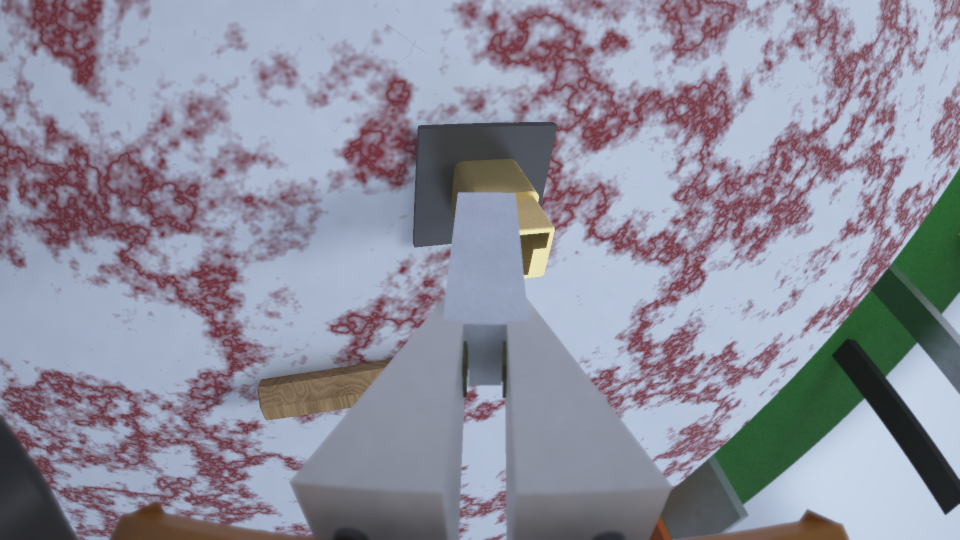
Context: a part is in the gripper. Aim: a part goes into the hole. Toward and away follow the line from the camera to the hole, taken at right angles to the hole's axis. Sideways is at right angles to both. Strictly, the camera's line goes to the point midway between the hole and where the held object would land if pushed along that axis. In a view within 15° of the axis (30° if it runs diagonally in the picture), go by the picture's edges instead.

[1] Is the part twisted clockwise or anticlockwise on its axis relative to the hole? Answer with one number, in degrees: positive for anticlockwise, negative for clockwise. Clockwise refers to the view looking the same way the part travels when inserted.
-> 5

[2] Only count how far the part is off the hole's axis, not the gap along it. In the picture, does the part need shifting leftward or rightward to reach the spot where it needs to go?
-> It needs shifting rightward.

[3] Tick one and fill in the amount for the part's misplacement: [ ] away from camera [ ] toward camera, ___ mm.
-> Toward camera, 35 mm

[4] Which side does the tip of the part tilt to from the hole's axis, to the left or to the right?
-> right

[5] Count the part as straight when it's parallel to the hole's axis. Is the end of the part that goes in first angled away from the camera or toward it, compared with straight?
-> away

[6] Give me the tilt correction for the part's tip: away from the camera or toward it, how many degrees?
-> Toward the camera, 16°

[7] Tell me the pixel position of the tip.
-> (486, 218)

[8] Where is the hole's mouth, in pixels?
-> (520, 255)

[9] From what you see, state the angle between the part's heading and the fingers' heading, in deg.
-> 2°

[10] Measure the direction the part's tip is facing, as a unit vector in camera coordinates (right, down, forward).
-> [0.02, -0.54, 0.84]

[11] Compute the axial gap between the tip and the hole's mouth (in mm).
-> 11 mm

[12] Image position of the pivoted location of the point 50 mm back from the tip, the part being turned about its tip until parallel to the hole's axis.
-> (541, 325)

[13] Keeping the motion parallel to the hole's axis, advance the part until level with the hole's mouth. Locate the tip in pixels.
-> (477, 200)
